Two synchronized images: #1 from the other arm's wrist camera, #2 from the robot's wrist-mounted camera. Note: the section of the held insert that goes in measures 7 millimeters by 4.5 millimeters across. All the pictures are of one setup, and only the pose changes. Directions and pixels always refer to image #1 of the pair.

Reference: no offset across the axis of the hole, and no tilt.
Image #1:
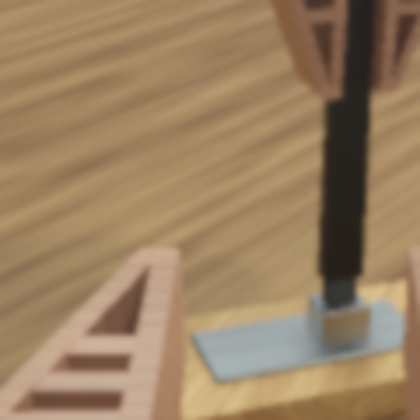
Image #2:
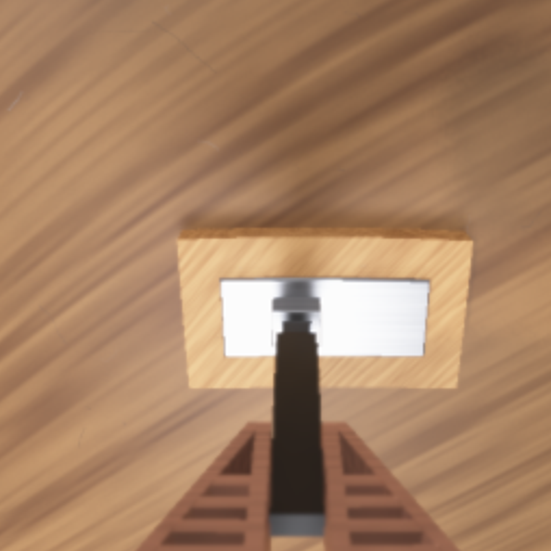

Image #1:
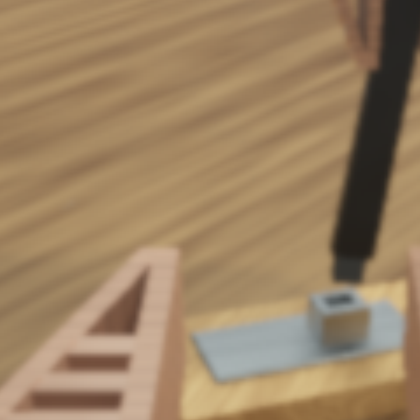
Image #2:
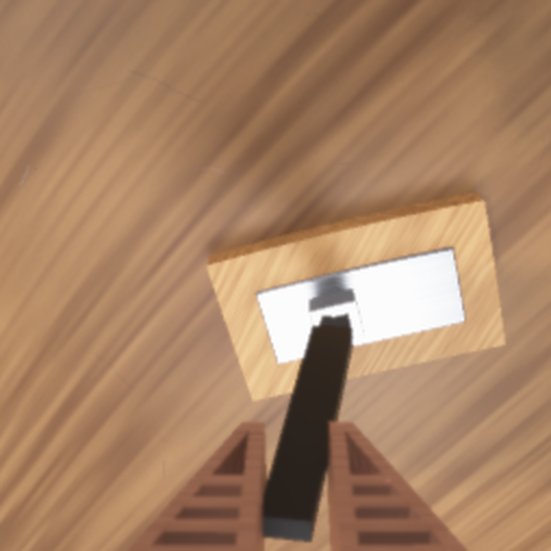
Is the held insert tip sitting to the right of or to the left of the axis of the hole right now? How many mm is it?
right, 1.4 mm
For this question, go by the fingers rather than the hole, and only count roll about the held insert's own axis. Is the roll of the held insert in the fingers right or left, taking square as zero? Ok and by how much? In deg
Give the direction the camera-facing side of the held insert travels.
0 degrees
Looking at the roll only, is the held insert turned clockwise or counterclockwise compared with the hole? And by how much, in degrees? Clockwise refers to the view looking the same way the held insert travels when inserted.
clockwise, 15 degrees
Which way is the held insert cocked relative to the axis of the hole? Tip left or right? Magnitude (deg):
left, 8 degrees
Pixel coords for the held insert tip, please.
[345, 280]
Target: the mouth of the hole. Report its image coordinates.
[339, 300]
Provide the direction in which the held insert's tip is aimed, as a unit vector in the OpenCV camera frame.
[-0.16, 0.87, 0.46]

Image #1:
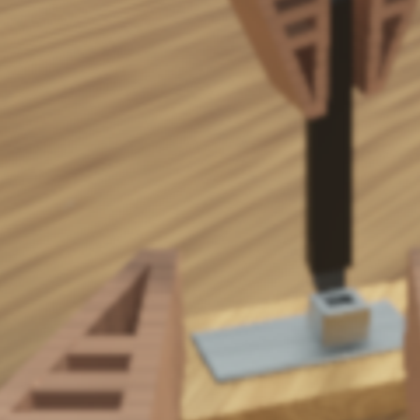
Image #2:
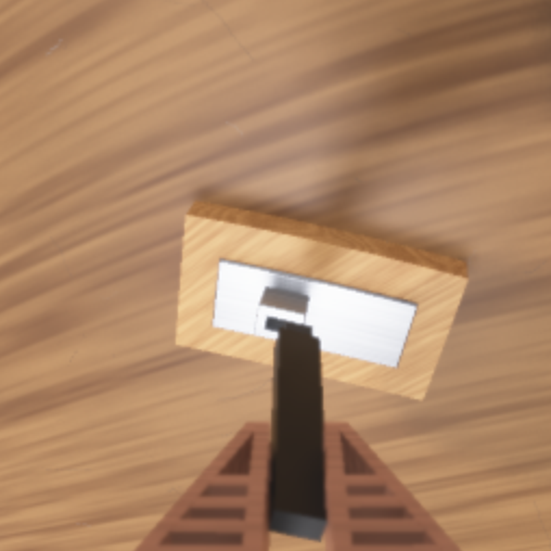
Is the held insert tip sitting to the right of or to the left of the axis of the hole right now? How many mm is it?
left, 2.6 mm
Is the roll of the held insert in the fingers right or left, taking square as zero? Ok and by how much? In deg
left, 15 degrees
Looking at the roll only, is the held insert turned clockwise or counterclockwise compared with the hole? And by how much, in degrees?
clockwise, 5 degrees
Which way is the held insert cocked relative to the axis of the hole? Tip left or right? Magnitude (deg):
right, 2 degrees
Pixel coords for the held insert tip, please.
[328, 286]
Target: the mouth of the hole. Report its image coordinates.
[339, 300]
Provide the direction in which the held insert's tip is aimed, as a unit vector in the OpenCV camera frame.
[0.03, 0.72, 0.70]

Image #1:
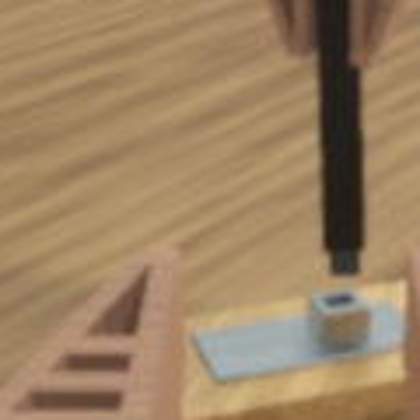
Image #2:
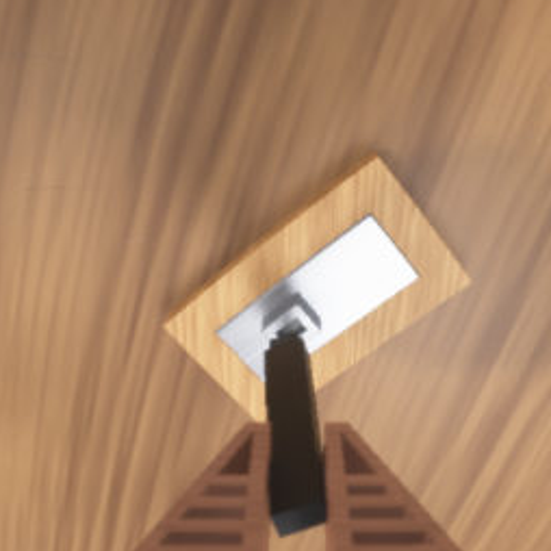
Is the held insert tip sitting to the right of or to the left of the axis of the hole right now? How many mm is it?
right, 1.0 mm
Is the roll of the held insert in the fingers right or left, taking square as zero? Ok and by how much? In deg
right, 20 degrees
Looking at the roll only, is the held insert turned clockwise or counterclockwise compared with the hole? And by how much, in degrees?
clockwise, 19 degrees
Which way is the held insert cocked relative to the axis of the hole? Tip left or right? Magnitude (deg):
right, 4 degrees
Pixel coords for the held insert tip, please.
[344, 271]
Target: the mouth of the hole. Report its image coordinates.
[339, 300]
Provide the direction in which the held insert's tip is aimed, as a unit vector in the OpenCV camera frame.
[0.05, 0.84, 0.54]

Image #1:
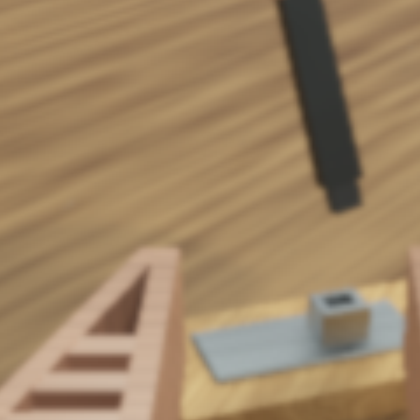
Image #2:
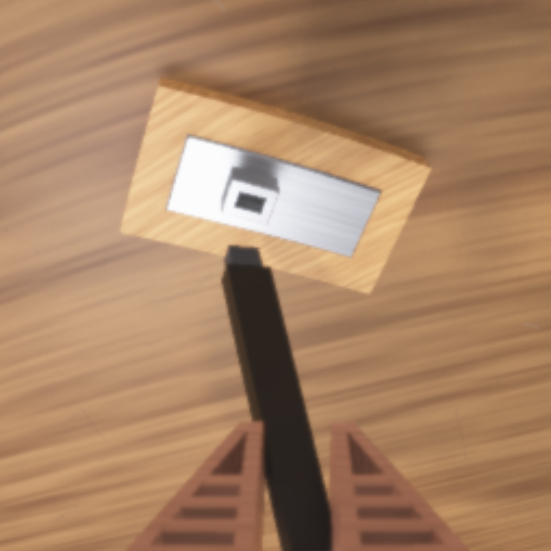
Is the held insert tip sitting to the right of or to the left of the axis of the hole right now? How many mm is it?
right, 0.7 mm
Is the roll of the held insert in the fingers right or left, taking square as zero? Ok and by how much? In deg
left, 18 degrees
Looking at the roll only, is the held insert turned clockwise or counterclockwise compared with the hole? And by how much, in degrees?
counterclockwise, 4 degrees
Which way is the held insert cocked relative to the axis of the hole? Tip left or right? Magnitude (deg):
right, 15 degrees
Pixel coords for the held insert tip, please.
[346, 208]
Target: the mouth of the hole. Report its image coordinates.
[339, 300]
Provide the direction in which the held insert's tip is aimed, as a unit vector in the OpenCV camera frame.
[0.23, 0.89, 0.40]
